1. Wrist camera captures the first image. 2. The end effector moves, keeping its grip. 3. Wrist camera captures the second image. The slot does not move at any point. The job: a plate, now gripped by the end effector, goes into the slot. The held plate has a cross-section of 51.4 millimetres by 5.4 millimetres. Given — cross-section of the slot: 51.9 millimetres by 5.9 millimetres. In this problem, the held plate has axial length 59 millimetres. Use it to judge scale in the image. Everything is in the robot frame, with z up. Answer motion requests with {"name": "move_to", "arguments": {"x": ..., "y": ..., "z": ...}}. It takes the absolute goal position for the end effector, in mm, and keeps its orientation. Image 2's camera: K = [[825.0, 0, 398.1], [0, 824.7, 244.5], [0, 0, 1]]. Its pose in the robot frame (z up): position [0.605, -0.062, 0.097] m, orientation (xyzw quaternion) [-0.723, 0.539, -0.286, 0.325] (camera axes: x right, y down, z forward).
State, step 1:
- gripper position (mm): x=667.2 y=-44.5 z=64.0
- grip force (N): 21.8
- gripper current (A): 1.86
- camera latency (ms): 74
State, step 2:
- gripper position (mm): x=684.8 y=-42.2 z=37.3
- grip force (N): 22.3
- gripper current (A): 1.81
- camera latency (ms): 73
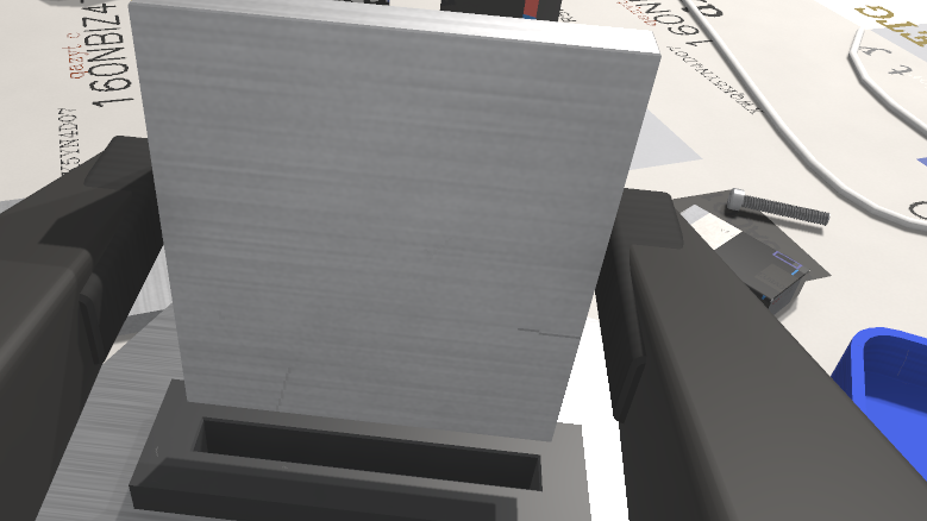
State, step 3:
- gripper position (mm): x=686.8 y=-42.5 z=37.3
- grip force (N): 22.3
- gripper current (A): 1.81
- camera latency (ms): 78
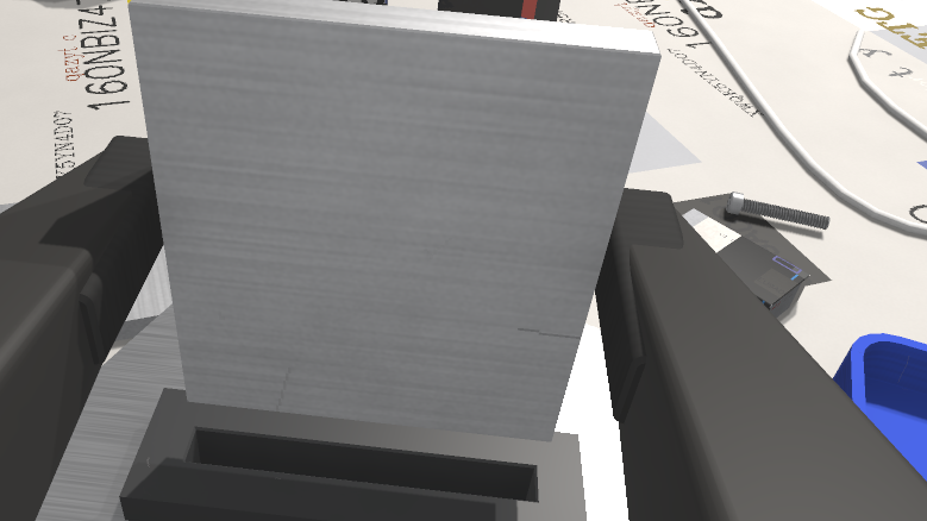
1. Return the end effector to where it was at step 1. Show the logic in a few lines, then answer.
Now at x=686.8 y=-42.5 z=37.3
Move by x=-19.6 y=-2.0 z=26.7
x: 686.8 - 19.6 = 667.2
y: -42.5 - 2.0 = -44.5
z: 37.3 + 26.7 = 64.0
Final answer: {"name": "move_to", "arguments": {"x": 667.2, "y": -44.5, "z": 64.0}}

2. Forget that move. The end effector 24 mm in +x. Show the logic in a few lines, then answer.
Now at x=686.8 y=-42.5 z=37.3
Move by x=24.0 y=0.0 z=0.0
x: 686.8 + 24.0 = 710.8
y: -42.5 + 0.0 = -42.5
z: 37.3 + 0.0 = 37.3
Final answer: {"name": "move_to", "arguments": {"x": 710.8, "y": -42.5, "z": 37.3}}
